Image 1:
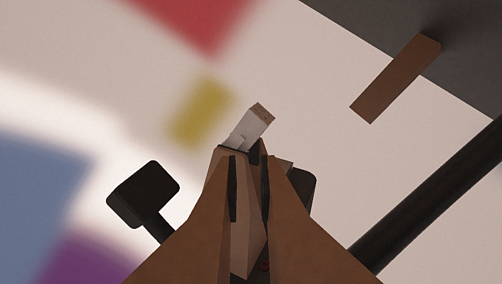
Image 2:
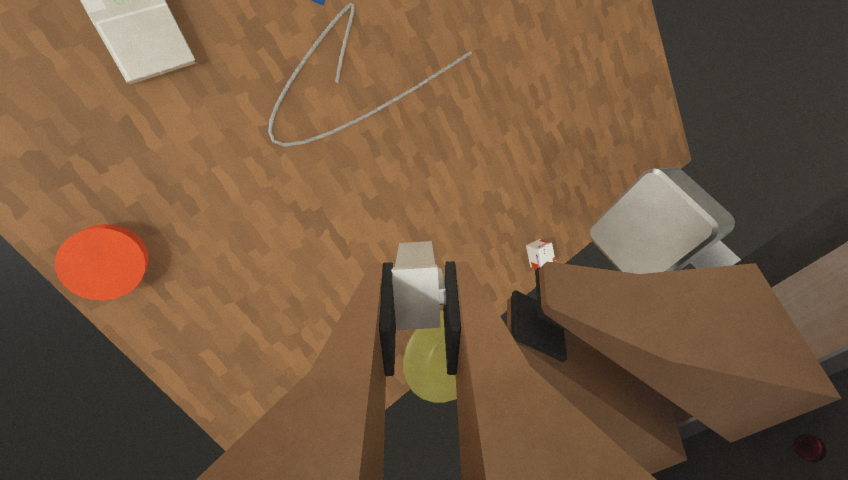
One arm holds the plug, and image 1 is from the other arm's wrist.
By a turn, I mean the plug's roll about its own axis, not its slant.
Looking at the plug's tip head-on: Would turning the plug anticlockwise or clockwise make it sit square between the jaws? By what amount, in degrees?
3° anticlockwise
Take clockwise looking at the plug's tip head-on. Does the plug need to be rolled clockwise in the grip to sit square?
No
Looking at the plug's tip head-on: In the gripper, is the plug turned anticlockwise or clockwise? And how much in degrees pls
3° clockwise
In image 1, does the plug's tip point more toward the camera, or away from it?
Toward
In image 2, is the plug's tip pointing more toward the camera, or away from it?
Away
